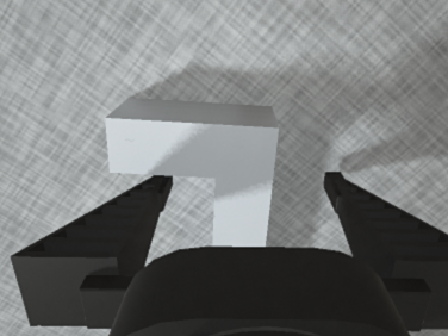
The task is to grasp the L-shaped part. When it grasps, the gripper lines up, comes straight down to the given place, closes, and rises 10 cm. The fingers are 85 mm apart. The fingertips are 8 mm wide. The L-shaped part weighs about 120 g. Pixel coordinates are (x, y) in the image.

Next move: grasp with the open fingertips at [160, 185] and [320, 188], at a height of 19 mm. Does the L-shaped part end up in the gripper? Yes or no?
Yes
